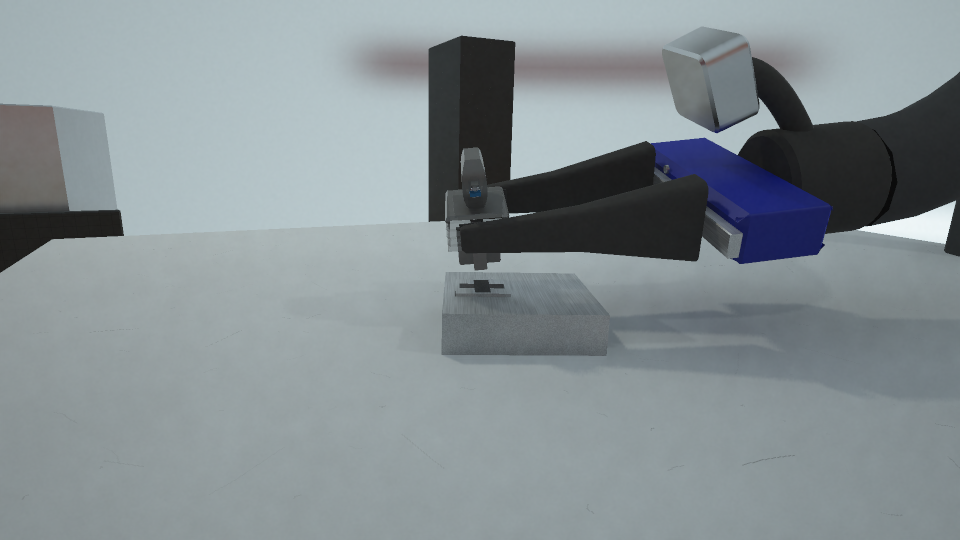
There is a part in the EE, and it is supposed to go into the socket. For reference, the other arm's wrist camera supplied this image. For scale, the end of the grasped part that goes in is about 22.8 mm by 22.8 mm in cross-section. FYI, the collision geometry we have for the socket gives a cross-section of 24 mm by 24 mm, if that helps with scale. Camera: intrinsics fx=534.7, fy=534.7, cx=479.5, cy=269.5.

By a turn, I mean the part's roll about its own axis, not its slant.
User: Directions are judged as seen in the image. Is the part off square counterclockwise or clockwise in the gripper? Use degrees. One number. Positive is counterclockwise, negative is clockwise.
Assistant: -4.3
